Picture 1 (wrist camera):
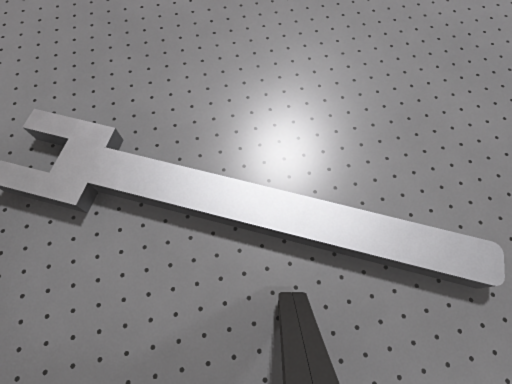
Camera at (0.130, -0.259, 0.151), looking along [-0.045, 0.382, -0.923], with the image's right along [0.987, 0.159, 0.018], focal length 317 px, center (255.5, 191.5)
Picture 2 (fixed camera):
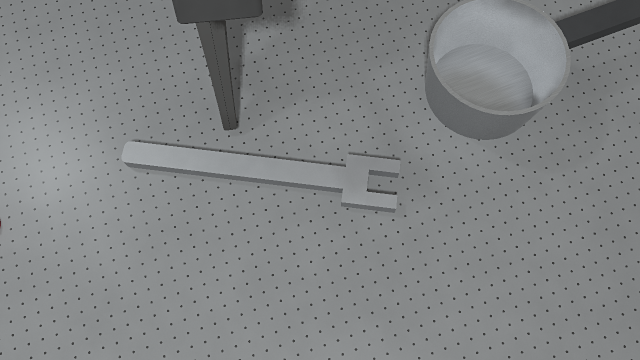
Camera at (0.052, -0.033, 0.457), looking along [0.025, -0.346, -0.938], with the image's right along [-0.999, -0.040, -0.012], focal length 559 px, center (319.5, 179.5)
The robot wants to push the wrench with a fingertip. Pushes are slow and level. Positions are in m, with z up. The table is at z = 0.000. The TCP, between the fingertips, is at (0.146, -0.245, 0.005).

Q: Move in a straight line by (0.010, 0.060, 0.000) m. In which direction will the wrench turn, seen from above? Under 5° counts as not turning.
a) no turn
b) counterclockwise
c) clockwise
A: b

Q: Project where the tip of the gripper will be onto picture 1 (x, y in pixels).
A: (324, 178)

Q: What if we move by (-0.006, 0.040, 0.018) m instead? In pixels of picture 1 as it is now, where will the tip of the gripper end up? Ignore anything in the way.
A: (293, 196)

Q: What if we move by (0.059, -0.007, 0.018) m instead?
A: (453, 340)
